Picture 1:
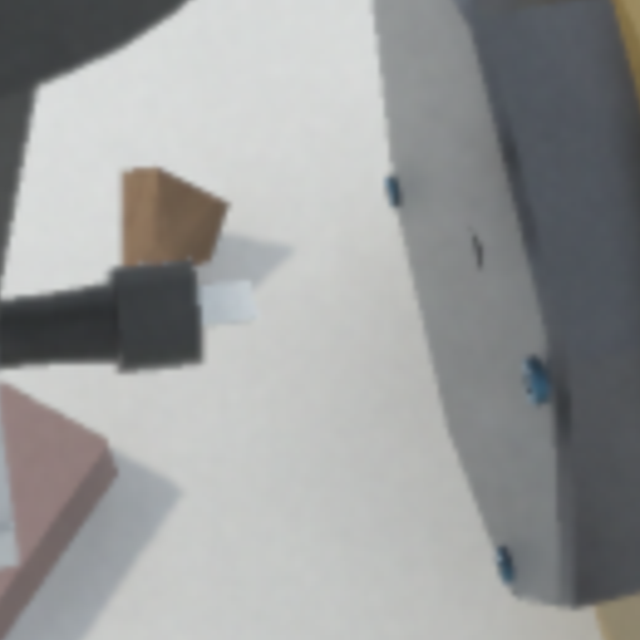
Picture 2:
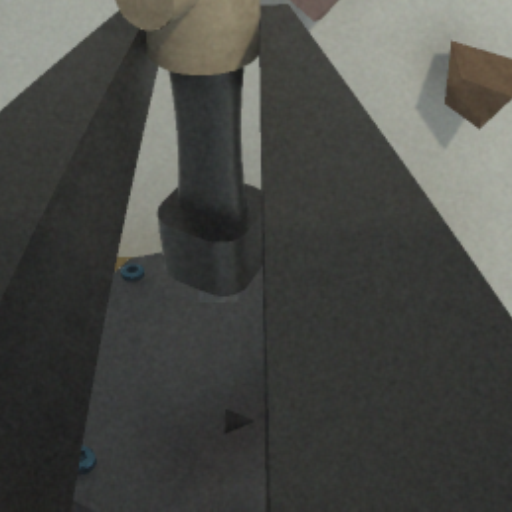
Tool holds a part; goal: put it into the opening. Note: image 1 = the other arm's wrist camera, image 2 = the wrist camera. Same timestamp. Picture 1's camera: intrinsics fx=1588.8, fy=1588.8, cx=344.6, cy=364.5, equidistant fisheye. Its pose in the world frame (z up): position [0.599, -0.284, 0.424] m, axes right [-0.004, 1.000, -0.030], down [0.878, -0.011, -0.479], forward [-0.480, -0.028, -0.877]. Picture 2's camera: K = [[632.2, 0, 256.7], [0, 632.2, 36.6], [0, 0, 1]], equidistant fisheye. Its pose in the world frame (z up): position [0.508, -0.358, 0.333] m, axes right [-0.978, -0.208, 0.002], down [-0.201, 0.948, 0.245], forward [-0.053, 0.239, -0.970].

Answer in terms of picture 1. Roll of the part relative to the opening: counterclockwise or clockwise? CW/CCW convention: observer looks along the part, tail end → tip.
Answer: clockwise
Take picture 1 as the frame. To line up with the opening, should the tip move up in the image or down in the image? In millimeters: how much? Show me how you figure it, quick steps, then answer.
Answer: Tip at (253, 306), opening at (477, 250)
Gap along the axis ≈ 28.5 mm
Pushed straight in, it lands at (480, 258)
Its miss has a component of 9.2 px down in the image
Scale that way ≈ 8.11 px/mm
Offset = 9.2 / 8.11 = 1.1 mm
Answer: up, 1.1 mm
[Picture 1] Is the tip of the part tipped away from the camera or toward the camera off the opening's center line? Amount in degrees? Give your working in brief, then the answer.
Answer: If it were straight, the part would be seen about 88° from end-on
It's seen about 80° from end-on
Its tail end leans 88 - 80 = 8° toward the camera, so its tip points away from the camera
Answer: away, 8°
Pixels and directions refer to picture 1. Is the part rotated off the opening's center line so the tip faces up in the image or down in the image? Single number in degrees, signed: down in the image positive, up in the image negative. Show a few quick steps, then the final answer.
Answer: Tip at (253, 306)
30 mm back along its center line: (7, 333)
If it were straight, that would be at (12, 359)
The difference has a component of 26.1 px up in the image
At about 8.33 px/mm, that's 26.1 / 8.33 = 3.1 mm
Its tail end leans asin(3.1 / 30) = 6° that way, so its tip points down in the image
Answer: 6
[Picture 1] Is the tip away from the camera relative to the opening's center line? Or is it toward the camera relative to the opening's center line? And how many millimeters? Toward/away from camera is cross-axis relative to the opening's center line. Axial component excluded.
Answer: toward, 0.6 mm
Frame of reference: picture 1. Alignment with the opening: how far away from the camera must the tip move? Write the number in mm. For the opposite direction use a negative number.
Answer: 0.6
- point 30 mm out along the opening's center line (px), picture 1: (239, 300)
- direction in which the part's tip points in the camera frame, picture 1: [0.97, -0.11, 0.23]
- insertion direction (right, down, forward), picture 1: [0.97, -0.21, 0.08]
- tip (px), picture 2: (218, 294)
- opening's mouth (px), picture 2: (235, 421)
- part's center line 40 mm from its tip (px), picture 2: (203, 46)
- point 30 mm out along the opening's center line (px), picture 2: (226, 286)
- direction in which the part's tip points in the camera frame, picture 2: [0.01, 0.91, 0.42]
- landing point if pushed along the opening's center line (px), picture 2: (227, 420)
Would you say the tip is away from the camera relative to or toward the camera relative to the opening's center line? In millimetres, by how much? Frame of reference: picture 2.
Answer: away, 0.2 mm
